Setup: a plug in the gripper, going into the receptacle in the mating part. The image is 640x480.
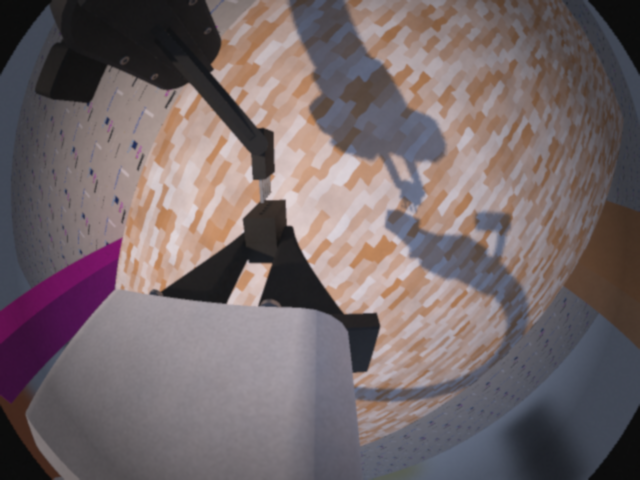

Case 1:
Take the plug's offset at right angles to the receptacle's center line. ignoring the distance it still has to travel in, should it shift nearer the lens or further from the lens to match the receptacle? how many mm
further from the lens, 5.2 mm

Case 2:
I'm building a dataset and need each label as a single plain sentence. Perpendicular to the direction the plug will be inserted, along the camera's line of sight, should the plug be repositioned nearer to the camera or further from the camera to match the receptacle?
It should be repositioned further from the camera.

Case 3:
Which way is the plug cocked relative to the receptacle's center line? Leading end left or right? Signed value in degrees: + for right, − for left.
0

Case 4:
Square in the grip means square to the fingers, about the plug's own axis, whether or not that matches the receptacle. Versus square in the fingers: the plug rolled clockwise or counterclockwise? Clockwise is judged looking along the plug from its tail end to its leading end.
clockwise

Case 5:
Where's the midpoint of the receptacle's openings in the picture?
(266, 207)

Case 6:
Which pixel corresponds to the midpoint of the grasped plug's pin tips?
(266, 197)

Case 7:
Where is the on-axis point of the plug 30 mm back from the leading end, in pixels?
(263, 137)

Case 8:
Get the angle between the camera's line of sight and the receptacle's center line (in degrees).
75°

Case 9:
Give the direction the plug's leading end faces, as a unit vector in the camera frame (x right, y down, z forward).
[0.00, 0.91, 0.40]

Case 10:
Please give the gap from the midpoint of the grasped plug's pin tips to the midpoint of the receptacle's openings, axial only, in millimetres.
6.8 mm

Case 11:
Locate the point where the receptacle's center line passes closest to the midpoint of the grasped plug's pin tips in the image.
(265, 195)

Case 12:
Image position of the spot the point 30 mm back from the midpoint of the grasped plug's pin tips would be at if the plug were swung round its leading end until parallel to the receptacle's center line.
(263, 137)

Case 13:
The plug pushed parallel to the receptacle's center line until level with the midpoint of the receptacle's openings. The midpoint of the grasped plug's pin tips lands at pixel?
(267, 210)

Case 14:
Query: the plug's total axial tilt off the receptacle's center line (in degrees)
0°
